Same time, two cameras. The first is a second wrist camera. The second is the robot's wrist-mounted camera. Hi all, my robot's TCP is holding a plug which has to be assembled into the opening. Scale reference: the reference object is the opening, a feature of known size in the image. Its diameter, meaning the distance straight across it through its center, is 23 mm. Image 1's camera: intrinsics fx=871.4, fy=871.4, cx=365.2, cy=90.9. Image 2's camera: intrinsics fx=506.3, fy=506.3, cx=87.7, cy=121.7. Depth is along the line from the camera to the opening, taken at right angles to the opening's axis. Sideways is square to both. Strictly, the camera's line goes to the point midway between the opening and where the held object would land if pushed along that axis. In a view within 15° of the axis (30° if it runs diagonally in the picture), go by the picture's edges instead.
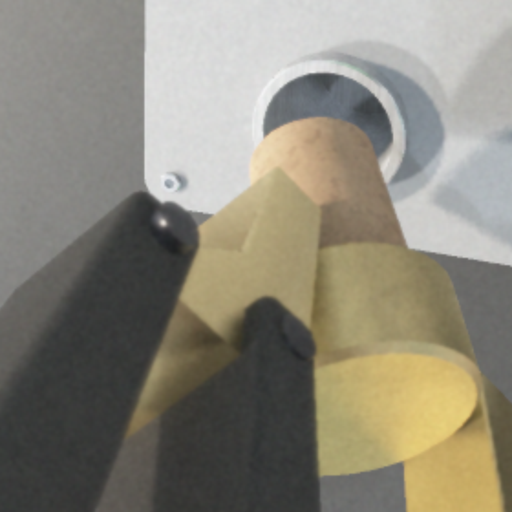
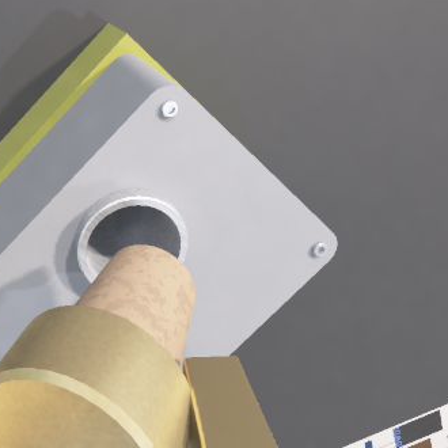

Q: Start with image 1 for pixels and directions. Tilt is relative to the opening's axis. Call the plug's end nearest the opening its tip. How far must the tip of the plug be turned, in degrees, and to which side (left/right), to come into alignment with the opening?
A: 29.1 degrees, right
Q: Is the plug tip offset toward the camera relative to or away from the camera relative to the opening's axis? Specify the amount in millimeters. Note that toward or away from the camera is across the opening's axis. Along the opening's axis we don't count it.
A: toward, 0.9 mm
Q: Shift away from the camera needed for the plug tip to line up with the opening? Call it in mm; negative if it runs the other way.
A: 0.9
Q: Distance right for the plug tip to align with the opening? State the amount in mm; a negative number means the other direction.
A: -0.1
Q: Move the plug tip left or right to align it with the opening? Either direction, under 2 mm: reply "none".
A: none
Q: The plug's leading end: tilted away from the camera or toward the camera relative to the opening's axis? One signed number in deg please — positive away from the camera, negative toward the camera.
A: -11.8
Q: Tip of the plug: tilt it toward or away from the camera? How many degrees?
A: Away, 11.8°
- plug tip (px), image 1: (312, 162)
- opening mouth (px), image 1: (327, 135)
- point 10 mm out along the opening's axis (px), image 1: (313, 158)
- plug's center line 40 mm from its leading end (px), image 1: (357, 396)
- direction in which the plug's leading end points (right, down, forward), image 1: [-0.18, -0.66, 0.72]
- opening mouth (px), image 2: (134, 249)
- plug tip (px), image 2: (149, 285)
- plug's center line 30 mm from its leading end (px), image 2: (96, 394)
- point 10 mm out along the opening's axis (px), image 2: (144, 273)
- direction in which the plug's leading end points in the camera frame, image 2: [0.39, -0.30, 0.87]
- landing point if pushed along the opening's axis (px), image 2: (135, 252)
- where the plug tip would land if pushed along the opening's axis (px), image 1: (330, 131)
